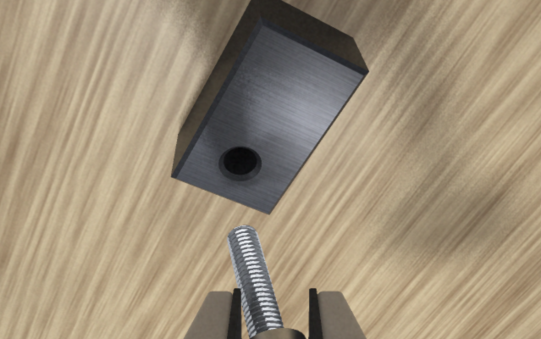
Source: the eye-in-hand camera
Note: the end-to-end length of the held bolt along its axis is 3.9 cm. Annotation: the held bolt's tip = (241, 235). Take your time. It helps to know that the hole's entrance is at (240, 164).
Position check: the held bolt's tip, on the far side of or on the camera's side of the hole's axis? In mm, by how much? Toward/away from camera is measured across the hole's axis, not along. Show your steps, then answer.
Tip at (241, 235), hole at (240, 164)
Gap along the axis ≈ 18.4 mm
Pushed straight in, it lands at (241, 189)
Its miss has a component of 25.4 px away from the camera
Scale that way ≈ 2.89 px/mm
Offset = 25.4 / 2.89 = 8.8 mm
Answer: Far side, 8.8 mm
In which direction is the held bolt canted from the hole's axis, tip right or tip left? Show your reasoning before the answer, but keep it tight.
Tip at (241, 235)
20 mm back along its center line: (258, 301)
If it were straight, that would be at (242, 298)
The difference has a component of 16.3 px right
At about 4.5 px/mm, that's 16.3 / 4.5 = 3.6 mm
Its rear end leans asin(3.6 / 20) = 10° that way, so its tip points left
Answer: Left
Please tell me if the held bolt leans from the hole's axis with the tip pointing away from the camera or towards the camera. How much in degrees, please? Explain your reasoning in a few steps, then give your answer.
Tip at (241, 235)
20 mm back along its center line: (258, 301)
If it were straight, that would be at (242, 298)
The difference has a component of 5.0 px away from the camera
At about 3.09 px/mm, that's 5.0 / 3.09 = 1.6 mm
Its rear end leans asin(1.6 / 20) = 5° that way, so its tip points towards the camera
Answer: Towards, 5 deg
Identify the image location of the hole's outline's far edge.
(240, 177)
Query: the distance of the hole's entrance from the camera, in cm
14.9 cm
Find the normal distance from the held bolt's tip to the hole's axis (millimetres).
8.8 mm
